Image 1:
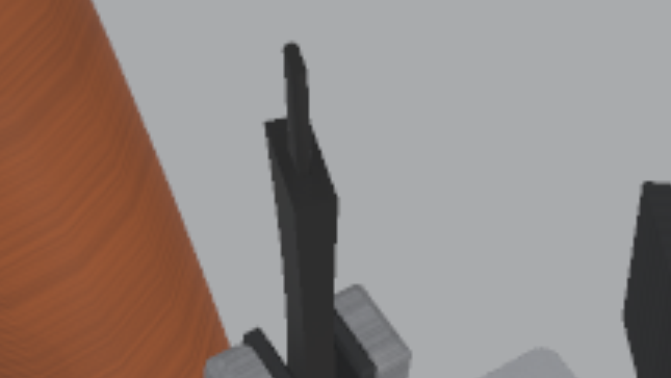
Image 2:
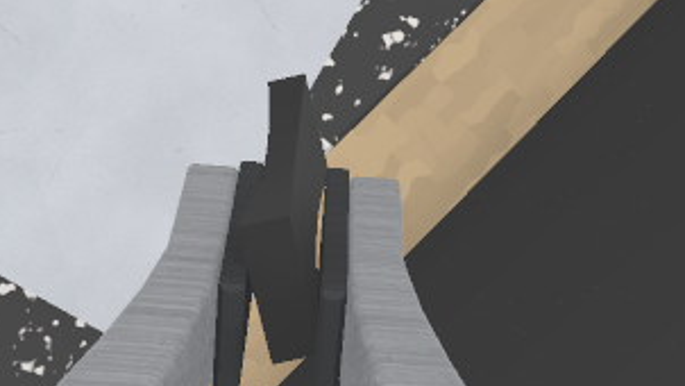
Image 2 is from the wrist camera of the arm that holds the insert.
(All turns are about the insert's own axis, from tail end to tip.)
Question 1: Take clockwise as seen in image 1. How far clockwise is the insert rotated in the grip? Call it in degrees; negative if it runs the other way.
+18
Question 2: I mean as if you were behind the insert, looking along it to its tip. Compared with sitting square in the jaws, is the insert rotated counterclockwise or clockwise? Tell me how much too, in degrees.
18 degrees counterclockwise
